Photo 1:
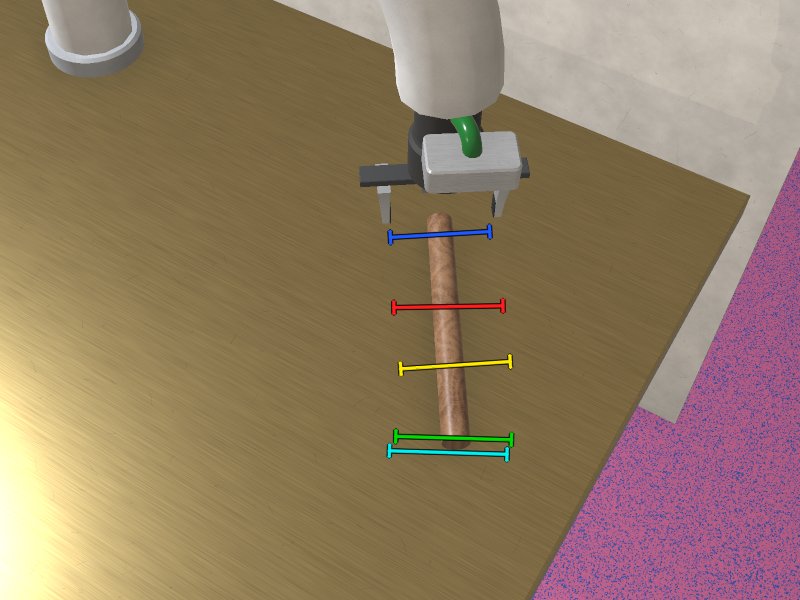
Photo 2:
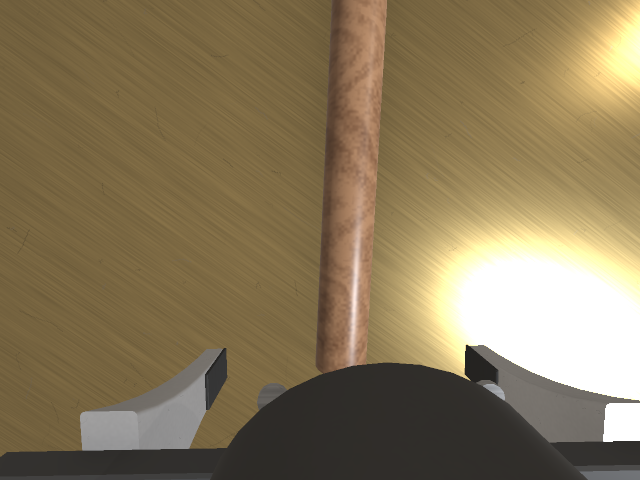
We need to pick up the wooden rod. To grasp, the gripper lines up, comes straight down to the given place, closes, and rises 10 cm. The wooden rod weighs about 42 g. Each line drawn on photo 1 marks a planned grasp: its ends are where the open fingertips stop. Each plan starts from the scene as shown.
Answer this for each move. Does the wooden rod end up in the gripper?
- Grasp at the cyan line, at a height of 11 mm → No
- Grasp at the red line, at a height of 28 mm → No
